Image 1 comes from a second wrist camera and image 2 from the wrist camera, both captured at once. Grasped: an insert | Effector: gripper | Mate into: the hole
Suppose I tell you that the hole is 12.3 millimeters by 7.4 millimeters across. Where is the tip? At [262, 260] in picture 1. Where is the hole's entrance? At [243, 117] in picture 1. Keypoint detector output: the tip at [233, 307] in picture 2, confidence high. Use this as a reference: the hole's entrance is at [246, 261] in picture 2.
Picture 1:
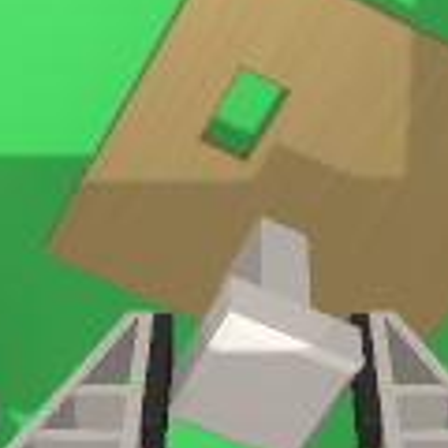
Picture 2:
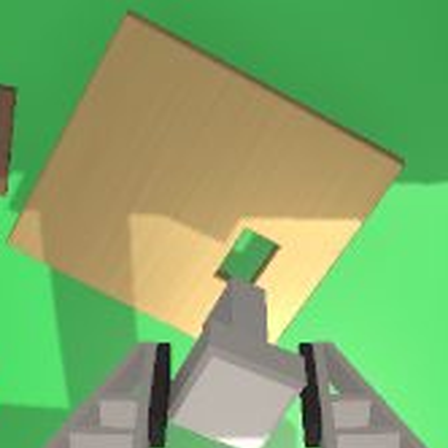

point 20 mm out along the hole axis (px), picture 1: [249, 186]
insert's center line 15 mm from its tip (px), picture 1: [262, 332]
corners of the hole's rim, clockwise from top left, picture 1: [242, 69], [289, 93], [245, 163], [199, 141]
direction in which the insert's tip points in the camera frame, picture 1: [0.00, -0.37, 0.93]
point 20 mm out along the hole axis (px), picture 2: [243, 320]
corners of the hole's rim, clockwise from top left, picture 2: [246, 230], [278, 246], [247, 291], [215, 275]
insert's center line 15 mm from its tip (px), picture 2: [233, 359]
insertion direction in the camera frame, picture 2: [0.04, -0.39, 0.92]
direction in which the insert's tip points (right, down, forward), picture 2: [0.00, -0.37, 0.93]
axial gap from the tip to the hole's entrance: 26 mm
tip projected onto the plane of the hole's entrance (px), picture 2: [239, 230]
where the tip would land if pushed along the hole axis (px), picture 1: [254, 162]
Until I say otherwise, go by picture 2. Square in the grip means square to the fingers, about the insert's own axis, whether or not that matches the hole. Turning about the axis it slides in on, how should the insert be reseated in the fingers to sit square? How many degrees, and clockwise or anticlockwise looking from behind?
27 degrees anticlockwise
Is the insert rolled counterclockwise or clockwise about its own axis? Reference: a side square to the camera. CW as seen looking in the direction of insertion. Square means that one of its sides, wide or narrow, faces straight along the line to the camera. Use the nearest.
clockwise
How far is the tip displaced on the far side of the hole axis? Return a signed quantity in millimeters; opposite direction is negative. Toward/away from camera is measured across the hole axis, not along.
-7
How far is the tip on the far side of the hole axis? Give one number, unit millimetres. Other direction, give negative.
-7
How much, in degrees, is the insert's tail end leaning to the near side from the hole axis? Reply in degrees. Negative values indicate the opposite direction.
+2
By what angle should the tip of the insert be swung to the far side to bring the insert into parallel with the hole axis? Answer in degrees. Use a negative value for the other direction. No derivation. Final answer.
-2
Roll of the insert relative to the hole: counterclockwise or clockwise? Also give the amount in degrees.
2 degrees counterclockwise
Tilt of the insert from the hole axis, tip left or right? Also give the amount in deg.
2 degrees left
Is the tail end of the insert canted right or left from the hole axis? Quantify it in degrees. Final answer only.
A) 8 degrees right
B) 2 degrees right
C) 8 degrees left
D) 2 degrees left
B
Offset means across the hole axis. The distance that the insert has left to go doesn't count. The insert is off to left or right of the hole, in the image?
Left
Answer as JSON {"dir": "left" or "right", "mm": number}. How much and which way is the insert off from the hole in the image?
{"dir": "left", "mm": 2}
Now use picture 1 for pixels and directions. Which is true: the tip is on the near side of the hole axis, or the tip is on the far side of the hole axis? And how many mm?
7 mm to the far side
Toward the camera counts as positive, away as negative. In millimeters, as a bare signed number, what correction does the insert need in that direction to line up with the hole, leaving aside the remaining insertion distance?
7
